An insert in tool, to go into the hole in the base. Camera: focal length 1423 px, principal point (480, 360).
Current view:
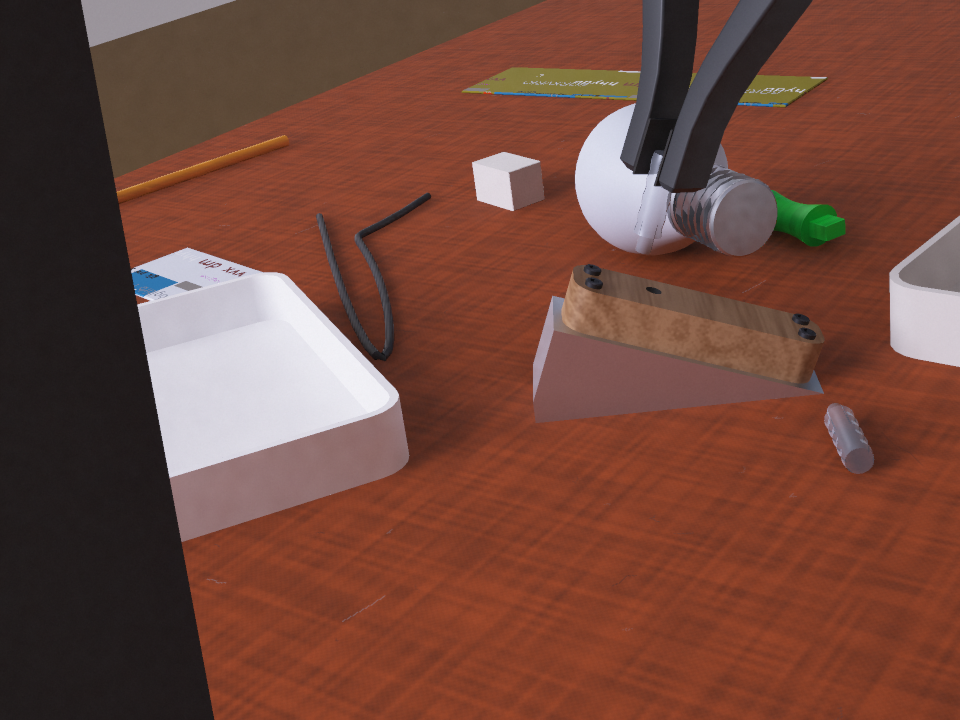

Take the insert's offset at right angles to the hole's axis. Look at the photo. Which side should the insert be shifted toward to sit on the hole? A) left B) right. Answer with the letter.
B

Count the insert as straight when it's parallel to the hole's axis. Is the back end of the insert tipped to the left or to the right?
left

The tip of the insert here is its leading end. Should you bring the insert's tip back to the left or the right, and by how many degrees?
The left, 2.7°

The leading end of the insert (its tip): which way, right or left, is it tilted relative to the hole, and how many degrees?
Right, 2.7°
